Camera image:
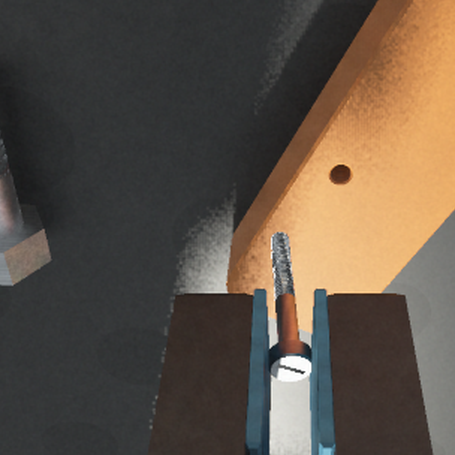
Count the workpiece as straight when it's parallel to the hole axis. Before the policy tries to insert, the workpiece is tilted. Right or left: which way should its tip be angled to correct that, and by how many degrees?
Right, 3.0 degrees

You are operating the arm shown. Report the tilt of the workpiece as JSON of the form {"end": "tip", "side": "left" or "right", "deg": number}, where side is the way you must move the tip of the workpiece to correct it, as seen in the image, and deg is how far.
{"end": "tip", "side": "right", "deg": 3.0}

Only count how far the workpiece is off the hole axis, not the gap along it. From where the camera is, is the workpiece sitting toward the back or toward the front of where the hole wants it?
front

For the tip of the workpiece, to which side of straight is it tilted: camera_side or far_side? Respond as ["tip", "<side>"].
["tip", "camera_side"]

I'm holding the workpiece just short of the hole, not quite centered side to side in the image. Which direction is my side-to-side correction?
Rightward.

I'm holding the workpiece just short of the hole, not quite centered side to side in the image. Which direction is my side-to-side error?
Leftward.

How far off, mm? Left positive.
11.8 mm
